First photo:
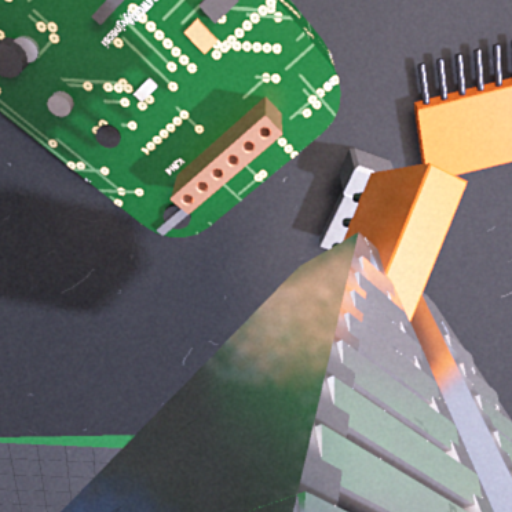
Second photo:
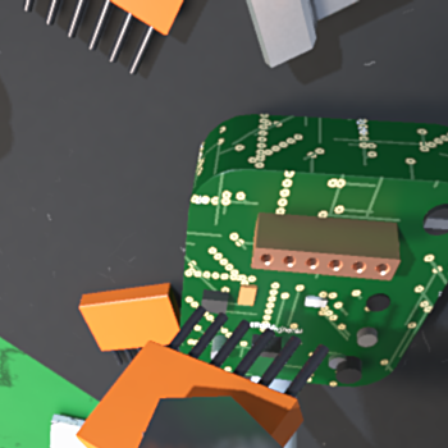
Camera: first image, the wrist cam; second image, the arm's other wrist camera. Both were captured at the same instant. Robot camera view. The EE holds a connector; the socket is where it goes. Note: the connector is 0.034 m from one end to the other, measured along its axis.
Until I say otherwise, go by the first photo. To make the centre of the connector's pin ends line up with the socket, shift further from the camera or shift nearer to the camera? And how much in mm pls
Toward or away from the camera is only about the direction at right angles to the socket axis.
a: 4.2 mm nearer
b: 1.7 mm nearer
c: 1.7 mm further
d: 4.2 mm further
b

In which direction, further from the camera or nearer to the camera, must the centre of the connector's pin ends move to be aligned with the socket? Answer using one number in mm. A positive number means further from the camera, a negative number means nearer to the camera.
-1.7

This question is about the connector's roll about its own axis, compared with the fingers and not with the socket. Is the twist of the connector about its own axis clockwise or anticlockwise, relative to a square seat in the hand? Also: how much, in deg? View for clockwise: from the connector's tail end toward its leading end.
15 degrees anticlockwise

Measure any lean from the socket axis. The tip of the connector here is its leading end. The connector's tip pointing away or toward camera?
away

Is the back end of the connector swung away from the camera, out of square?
No

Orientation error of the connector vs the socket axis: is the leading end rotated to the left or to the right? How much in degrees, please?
11 degrees left

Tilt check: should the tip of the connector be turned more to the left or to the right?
right

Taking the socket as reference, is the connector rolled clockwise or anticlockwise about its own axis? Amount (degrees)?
21 degrees anticlockwise

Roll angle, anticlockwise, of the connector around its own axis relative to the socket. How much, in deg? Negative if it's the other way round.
21

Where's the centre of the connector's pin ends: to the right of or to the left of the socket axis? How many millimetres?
21.8 mm right
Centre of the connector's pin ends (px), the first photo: x=331, y=260
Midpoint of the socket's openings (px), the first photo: x=225, y=167
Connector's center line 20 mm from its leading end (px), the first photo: x=368, y=270
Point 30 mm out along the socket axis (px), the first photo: x=215, y=237
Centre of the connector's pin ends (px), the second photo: x=258, y=327
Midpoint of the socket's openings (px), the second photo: x=323, y=264
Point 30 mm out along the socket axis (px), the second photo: x=322, y=368
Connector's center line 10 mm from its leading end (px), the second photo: x=225, y=370
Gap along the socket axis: 35.7 mm
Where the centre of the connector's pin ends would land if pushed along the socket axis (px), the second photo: x=268, y=196
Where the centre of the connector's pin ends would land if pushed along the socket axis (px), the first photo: x=318, y=173
